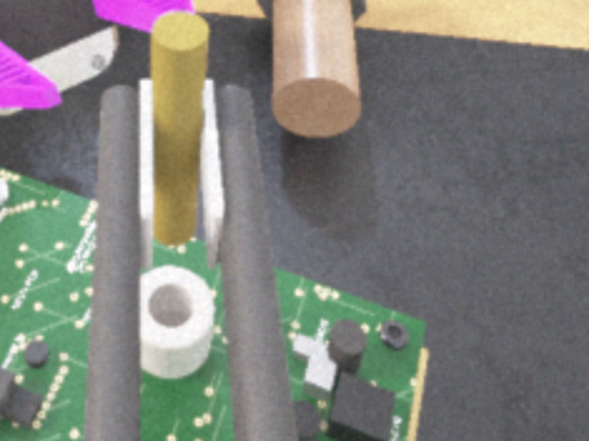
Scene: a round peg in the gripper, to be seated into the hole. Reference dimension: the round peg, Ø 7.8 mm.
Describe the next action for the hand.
It's lined up and straight, so guide it straight in.
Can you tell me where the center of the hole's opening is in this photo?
(170,305)
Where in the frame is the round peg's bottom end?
(173,226)
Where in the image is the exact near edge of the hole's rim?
(170,328)
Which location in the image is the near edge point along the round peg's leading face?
(172,246)
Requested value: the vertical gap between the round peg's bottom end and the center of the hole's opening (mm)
25.3 mm
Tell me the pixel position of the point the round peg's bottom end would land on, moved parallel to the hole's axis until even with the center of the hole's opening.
(170,305)
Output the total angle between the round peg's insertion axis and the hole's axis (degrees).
0°
